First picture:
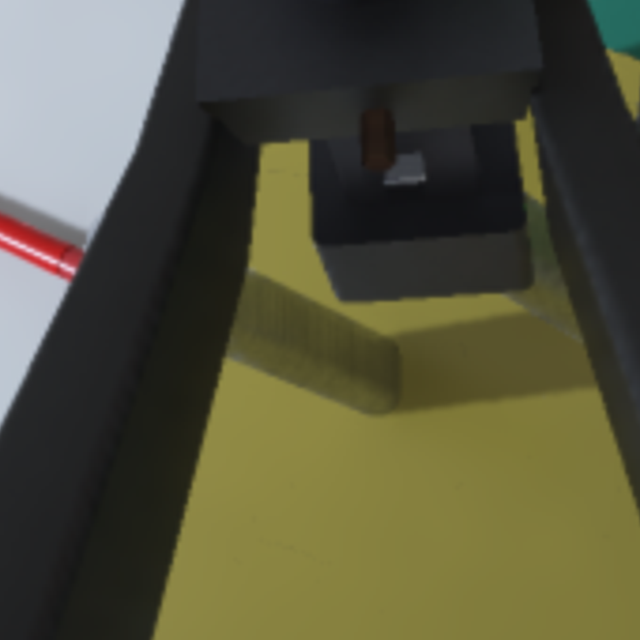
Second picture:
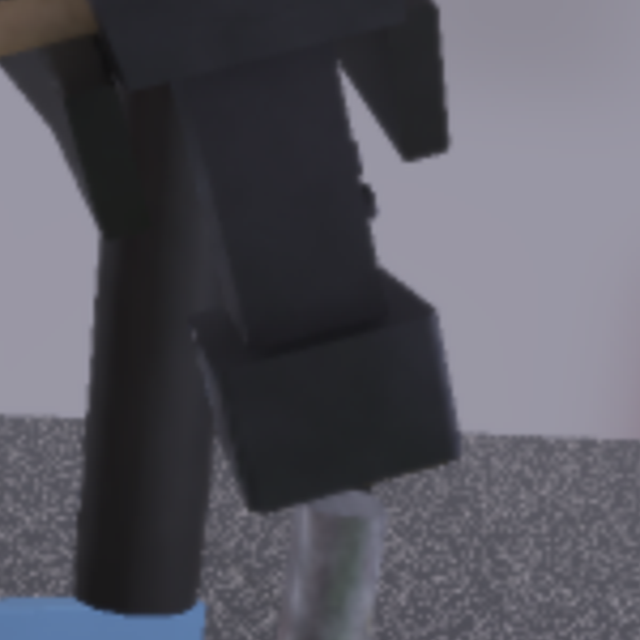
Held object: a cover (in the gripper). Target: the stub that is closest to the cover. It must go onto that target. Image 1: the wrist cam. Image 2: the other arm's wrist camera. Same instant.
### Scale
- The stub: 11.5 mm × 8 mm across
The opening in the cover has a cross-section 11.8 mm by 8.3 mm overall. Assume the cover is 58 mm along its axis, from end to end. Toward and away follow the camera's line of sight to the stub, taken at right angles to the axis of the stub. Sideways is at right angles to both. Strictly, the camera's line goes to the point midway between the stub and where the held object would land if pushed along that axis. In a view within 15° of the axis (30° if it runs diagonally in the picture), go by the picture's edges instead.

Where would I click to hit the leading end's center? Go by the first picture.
x=425, y=189
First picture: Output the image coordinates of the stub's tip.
x=435, y=189
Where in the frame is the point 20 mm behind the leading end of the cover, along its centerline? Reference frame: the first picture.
x=400, y=88
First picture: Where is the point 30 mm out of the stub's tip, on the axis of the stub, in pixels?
x=283, y=85
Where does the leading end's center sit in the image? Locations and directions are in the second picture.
x=334, y=449
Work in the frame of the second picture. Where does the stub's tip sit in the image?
x=341, y=501
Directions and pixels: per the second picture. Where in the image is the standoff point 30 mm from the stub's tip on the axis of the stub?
x=388, y=170
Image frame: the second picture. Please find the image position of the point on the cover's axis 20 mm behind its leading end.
x=286, y=239
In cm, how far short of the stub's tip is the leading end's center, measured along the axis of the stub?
0.45 cm
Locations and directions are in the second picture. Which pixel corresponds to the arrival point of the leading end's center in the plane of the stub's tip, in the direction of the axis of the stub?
x=327, y=496
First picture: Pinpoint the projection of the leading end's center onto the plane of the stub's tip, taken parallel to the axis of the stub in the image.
x=445, y=202
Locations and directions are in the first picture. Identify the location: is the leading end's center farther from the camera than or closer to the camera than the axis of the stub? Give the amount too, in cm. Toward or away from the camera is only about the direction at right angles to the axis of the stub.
0.19 cm closer
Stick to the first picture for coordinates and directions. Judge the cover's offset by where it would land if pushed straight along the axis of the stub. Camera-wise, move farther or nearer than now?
Farther
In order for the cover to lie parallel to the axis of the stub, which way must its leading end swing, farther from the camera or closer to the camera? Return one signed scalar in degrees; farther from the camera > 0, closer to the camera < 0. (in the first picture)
-12
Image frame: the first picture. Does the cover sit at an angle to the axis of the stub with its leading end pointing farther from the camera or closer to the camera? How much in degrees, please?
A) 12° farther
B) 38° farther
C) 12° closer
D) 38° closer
A
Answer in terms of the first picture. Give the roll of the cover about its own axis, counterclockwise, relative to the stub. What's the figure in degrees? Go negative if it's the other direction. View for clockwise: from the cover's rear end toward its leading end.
3
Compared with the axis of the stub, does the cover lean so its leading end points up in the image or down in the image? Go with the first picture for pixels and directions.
Down
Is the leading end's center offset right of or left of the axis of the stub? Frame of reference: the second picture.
Left
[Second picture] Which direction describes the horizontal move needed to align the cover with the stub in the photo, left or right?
Right
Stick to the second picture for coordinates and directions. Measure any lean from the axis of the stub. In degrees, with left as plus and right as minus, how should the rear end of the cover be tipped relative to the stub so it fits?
-19°
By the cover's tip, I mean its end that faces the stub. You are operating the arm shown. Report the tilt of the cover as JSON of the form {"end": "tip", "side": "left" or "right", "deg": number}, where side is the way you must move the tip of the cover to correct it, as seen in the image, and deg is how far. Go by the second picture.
{"end": "tip", "side": "left", "deg": 19}
